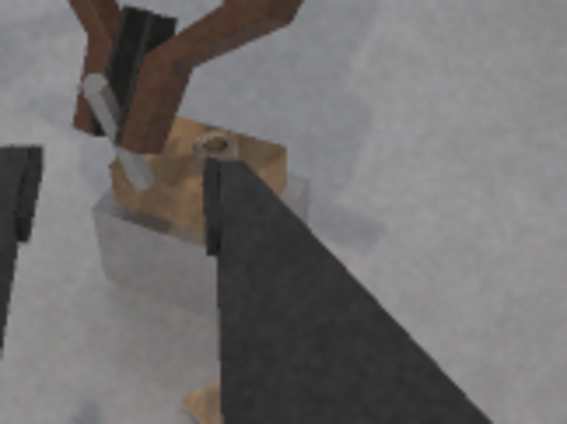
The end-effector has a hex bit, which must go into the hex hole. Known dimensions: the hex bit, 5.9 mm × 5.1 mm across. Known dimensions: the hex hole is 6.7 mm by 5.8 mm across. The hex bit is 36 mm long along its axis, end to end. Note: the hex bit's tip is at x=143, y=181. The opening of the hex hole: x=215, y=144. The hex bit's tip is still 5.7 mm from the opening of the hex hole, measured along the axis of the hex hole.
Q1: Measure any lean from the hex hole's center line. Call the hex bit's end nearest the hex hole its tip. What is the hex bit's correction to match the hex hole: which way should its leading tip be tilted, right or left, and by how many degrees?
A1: Left, 11 degrees

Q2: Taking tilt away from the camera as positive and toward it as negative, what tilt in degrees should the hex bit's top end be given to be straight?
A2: +12°

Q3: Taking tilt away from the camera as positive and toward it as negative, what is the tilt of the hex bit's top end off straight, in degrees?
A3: -12°
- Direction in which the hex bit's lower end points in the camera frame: [0.26, 0.58, 0.77]

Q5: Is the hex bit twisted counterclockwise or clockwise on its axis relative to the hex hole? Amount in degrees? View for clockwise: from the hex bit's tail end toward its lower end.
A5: Unclear from this view: somewhere between 36° clockwise and 19° counterclockwise. A closer look or another angle would help.

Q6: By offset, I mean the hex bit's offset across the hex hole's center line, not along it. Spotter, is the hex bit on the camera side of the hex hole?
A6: Yes

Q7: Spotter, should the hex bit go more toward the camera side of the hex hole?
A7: No
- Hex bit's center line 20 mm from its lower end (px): x=117, y=129
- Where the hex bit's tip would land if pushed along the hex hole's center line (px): x=146, y=199
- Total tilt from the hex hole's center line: 17°
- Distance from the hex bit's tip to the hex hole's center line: 25.4 mm
